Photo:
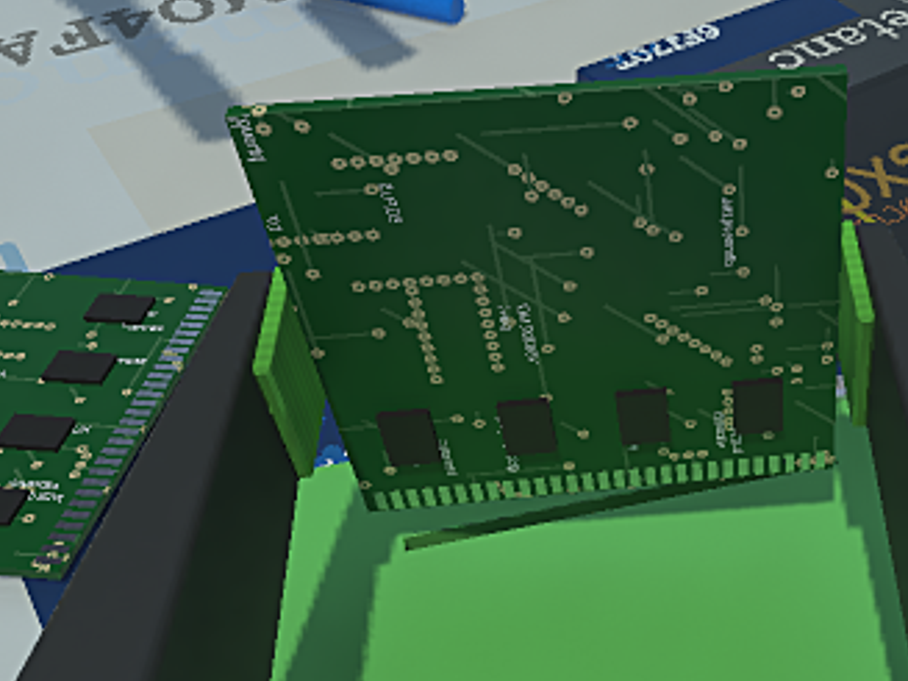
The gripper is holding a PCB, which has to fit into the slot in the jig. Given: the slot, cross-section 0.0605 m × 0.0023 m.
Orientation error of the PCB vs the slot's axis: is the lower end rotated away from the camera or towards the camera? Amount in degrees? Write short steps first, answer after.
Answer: If it were straight, the PCB would be seen about 42° from end-on
It's seen about 38° from end-on
Its top leans 42 - 38 = 4° towards the camera, so its lower end points away from the camera
Answer: Away, 4°

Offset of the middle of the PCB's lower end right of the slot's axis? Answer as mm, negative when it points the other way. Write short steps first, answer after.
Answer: Lower end at [604, 486], slot at [628, 498]
Gap along the axis ≈ 10.5 mm
Pushed straight in, it lands at [607, 539]
Its miss has a component of 23.3 px left
Scale that way ≈ 7.38 px/mm
Offset = 23.3 / 7.38 = 3.2 mm
Answer: -3.2

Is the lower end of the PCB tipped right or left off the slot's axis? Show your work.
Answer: Lower end at [604, 486]
50 mm back along its center line: [558, 190]
If it were straight, that would be at [587, 165]
The difference has a component of 30.1 px left
At about 9.64 px/mm, that's 30.1 / 9.64 = 3.1 mm
Its top leans asin(3.1 / 50) = 4° that way, so its lower end points right
Answer: Right

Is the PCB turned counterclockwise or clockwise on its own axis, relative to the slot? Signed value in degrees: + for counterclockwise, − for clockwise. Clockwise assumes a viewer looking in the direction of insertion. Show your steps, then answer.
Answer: Across its lower end, its midline runs from [377, 507] to [825, 465]
Matched to the slot, that would run from [376, 542] to [815, 433]
So it's rolled about 11° clockwise
Answer: -11

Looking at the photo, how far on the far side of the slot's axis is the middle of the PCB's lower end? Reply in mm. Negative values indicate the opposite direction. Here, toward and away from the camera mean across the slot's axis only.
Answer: -6.9

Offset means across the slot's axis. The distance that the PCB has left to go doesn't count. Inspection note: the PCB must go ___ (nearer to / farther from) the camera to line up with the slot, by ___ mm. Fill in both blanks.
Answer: Farther from, 6.9 mm
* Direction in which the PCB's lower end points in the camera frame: [0.00, 0.72, 0.70]
